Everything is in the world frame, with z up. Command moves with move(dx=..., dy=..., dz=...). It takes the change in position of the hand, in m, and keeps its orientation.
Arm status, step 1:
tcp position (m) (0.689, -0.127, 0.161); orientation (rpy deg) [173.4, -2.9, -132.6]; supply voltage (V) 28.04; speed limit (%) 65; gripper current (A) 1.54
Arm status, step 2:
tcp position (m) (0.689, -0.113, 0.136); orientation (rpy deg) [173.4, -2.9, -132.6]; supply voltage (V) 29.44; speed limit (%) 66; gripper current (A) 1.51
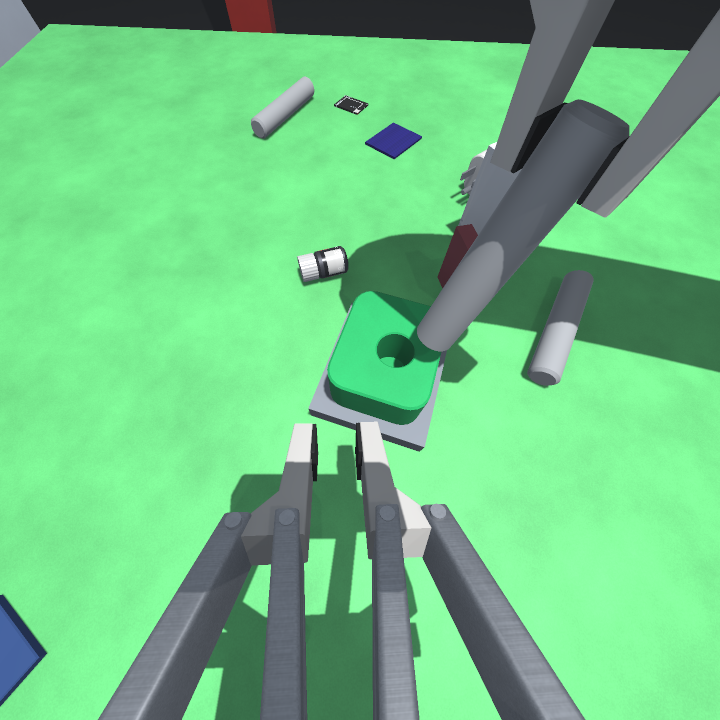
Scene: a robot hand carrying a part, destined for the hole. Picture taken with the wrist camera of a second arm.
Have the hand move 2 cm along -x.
move(dx=-0.020, dy=0.000, dz=0.000)

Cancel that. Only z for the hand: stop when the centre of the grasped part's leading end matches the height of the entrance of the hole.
move(dx=0.000, dy=0.000, dz=-0.013)
